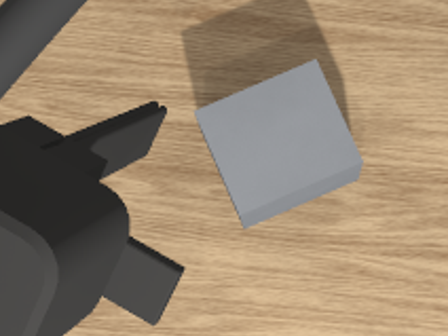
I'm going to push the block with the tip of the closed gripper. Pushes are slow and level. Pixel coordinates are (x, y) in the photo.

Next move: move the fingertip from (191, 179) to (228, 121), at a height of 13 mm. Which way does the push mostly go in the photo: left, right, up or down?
up

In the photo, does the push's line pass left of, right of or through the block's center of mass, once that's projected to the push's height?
Left of it

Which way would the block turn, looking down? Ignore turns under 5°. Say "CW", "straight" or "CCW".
CW
